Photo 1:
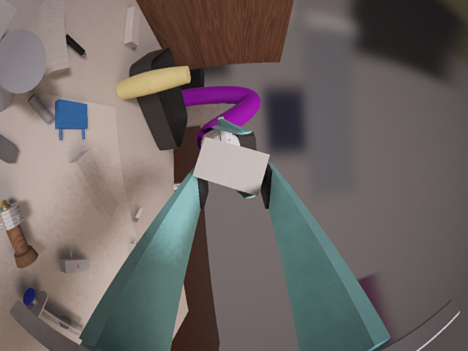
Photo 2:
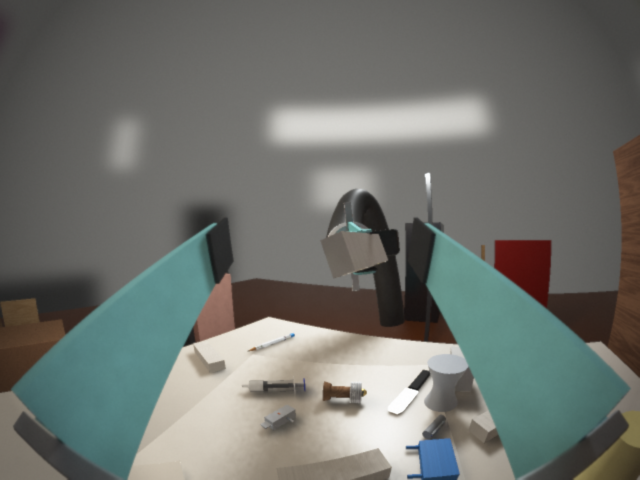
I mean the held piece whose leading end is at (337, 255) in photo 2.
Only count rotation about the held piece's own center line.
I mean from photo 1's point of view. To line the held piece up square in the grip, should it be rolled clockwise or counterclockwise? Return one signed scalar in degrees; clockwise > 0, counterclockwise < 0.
-16.9

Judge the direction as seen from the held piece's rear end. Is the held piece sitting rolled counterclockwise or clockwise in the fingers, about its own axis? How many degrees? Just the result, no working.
Clockwise, 16.9°

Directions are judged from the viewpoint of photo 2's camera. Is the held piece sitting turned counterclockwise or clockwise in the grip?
Counterclockwise

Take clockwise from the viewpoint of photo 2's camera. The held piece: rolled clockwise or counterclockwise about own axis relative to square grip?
Counterclockwise
